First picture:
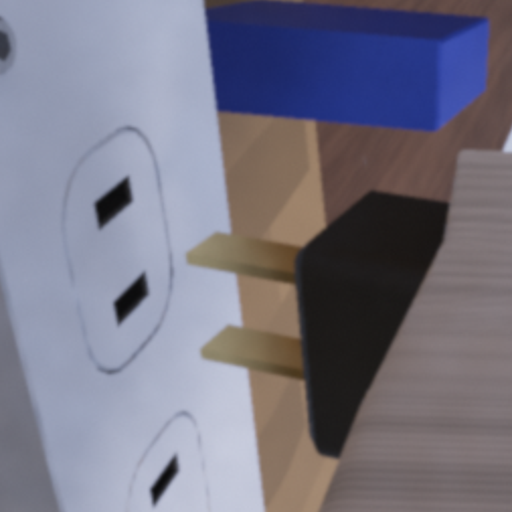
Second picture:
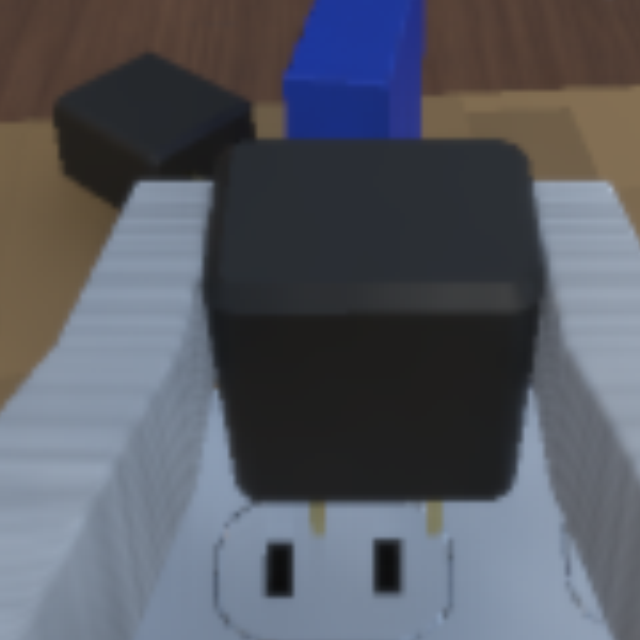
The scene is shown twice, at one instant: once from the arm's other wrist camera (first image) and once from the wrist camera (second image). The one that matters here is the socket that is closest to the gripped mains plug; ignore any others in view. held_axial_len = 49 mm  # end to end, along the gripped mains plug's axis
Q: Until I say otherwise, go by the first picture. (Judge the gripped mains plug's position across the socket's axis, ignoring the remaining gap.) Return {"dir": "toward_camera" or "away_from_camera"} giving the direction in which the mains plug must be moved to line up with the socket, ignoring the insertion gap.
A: {"dir": "toward_camera"}
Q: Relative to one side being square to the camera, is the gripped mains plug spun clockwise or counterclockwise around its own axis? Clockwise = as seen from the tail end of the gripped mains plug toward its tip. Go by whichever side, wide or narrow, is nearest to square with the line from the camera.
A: Counterclockwise
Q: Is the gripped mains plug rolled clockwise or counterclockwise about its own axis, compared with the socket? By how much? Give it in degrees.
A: Clockwise, 1°
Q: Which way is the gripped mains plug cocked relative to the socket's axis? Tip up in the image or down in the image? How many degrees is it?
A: Up, 4°
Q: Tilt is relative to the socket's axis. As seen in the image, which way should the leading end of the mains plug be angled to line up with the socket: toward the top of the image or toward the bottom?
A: bottom
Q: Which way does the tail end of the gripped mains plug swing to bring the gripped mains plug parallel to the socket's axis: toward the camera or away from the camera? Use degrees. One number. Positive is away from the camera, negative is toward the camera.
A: 8
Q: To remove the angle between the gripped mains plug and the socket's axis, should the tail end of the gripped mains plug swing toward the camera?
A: No
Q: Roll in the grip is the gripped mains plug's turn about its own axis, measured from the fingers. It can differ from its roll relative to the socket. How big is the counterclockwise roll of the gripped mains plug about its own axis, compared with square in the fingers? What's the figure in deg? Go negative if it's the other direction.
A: 0
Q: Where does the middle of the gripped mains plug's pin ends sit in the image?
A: (206,295)
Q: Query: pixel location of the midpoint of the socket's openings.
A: (123,251)
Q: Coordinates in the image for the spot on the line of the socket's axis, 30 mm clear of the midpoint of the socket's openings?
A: (369,278)
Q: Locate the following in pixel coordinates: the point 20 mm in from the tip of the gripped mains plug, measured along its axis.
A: (357,324)
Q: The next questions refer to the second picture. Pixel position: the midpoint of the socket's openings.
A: (333,567)
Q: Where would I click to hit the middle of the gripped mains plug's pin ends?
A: (376,513)
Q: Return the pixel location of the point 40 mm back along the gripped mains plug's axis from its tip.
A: (373,280)
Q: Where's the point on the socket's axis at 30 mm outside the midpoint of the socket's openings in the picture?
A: (328,386)
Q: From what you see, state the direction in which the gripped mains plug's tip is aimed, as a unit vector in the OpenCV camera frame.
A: [0.01, 0.66, 0.75]
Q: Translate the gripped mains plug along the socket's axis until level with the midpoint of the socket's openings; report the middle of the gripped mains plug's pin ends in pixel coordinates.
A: (375,565)
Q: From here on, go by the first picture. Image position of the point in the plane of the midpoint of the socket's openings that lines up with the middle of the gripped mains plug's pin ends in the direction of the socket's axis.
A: (131,286)
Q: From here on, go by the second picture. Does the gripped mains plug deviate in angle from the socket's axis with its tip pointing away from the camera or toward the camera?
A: Away
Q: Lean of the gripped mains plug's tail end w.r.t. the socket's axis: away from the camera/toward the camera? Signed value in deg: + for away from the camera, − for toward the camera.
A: -9
